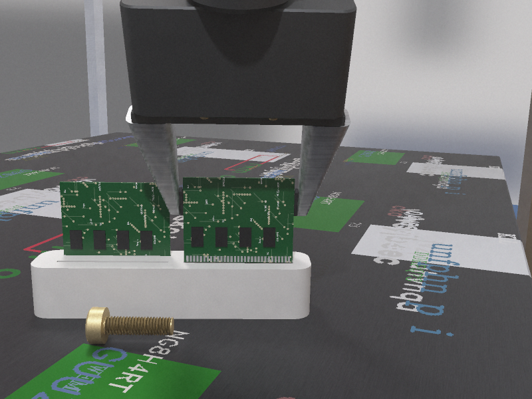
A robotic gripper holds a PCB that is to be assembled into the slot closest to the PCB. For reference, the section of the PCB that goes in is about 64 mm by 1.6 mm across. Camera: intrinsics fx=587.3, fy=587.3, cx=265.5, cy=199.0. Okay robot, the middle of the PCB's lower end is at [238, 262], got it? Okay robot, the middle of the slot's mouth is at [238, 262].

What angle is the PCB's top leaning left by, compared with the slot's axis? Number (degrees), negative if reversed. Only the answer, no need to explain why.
0
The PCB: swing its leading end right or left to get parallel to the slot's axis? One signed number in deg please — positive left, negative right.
0
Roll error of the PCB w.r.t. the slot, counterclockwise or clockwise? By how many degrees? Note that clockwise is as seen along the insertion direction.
0 deg
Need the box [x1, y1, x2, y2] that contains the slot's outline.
[183, 261, 292, 263]
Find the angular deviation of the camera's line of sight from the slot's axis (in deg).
71 deg
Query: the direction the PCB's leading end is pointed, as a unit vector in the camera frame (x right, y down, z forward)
[-0.02, 0.97, 0.23]
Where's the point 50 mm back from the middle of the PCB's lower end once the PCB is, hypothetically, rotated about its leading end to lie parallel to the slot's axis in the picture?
[239, 179]
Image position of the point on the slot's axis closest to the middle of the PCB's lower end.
[238, 262]
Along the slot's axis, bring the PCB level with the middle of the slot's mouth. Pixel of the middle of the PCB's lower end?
[238, 262]
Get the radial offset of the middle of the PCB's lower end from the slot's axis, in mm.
0.2 mm
